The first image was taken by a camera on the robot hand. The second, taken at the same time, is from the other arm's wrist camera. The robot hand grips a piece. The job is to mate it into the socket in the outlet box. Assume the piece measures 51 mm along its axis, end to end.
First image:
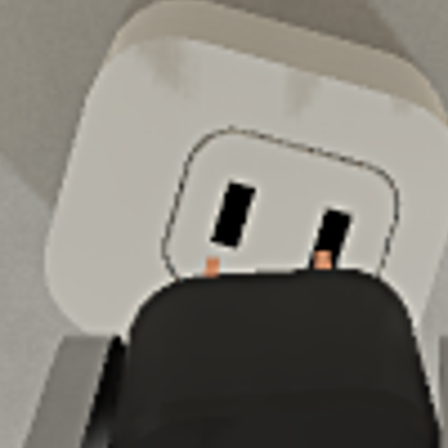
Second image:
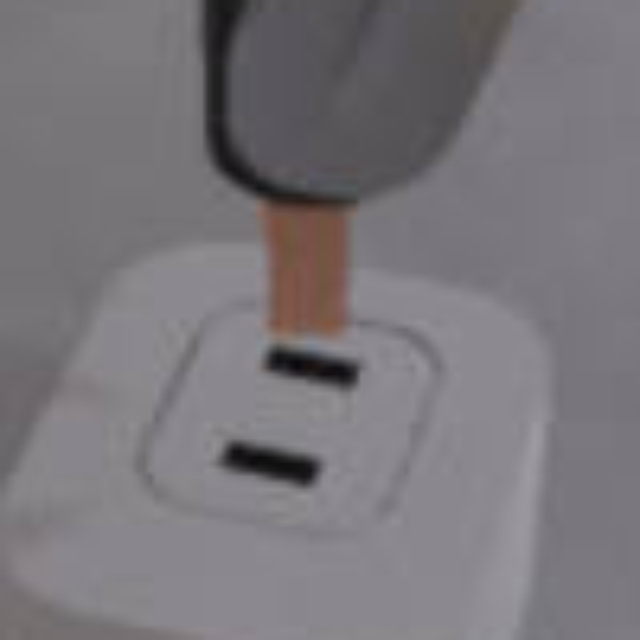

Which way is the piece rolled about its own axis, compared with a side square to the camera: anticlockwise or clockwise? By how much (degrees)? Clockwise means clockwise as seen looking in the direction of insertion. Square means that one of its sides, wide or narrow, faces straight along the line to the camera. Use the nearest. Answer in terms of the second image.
4° anticlockwise

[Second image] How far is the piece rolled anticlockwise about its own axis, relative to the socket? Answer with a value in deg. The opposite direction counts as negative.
+19

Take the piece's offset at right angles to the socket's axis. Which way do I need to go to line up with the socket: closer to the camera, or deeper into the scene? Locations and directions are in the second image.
Deeper into the scene.

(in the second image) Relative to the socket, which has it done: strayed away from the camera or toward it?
toward

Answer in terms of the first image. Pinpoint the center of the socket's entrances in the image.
(281, 228)

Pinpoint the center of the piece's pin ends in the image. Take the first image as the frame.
(268, 278)

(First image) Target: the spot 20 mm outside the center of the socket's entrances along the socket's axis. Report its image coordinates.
(282, 284)

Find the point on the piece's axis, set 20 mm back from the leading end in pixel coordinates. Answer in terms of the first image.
(271, 345)

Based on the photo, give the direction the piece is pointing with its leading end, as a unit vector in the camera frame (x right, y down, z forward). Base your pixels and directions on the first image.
[-0.11, -0.21, 0.97]

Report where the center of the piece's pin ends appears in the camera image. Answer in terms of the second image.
(302, 284)

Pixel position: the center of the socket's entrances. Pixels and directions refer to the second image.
(291, 414)

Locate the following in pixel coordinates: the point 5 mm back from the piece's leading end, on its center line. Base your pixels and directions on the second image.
(304, 237)

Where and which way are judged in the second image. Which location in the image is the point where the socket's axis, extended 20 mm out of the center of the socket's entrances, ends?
(296, 237)

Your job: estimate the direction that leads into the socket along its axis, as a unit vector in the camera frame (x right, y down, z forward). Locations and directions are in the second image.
[-0.02, 0.75, 0.66]

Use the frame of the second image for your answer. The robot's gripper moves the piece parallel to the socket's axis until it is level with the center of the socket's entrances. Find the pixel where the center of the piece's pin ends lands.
(298, 427)

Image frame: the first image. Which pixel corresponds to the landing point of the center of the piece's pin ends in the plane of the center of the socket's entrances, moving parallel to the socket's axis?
(269, 233)
